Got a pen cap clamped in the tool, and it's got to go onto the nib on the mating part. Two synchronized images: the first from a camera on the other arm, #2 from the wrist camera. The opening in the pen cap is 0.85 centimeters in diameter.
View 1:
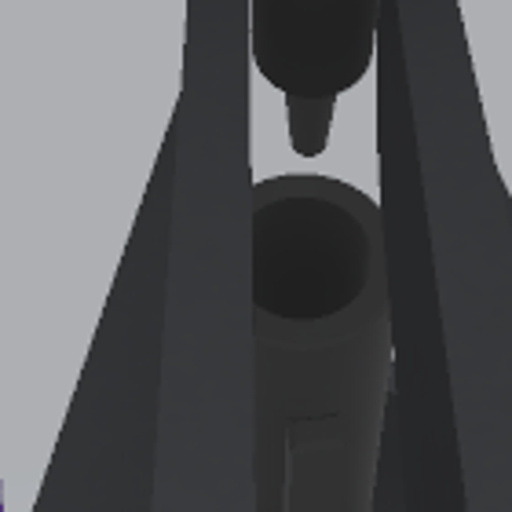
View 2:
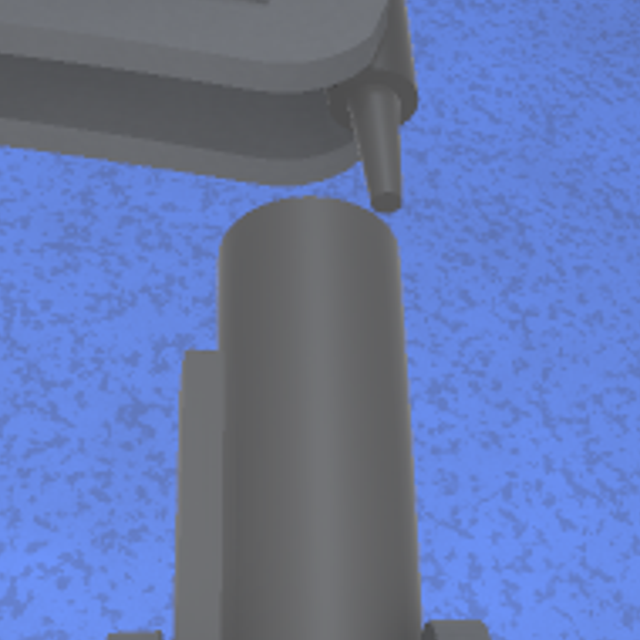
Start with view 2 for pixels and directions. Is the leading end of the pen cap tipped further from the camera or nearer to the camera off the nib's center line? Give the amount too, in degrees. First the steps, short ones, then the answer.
If it were straight, the pen cap would be seen about 49° from end-on
It's seen about 48° from end-on
Its back end leans 49 - 48 = 1° nearer to the camera, so its leading end points further from the camera
Final answer: further, 1°
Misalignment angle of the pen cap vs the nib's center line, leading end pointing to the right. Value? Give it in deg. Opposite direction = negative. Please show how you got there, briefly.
Leading end at [308, 254]
20 mm back along its center line: [315, 497]
If it were straight, that would be at [329, 498]
The difference has a component of 13.5 px to the left
At about 16.32 px/mm, that's 13.5 / 16.32 = 0.8 mm
Its back end leans asin(0.8 / 20) = 2° that way, so its leading end points to the right
Final answer: 2
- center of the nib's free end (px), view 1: [308, 140]
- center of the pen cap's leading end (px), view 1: [302, 257]
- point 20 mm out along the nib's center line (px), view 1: [302, 283]
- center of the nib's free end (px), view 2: [386, 203]
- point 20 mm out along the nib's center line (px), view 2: [415, 435]
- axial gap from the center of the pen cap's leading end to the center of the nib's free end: 4.3 mm
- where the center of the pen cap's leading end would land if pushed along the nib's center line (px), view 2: [304, 209]
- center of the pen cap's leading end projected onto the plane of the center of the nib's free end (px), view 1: [303, 225]
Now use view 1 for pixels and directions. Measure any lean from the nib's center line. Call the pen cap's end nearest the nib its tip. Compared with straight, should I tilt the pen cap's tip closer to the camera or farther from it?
Closer to the camera.
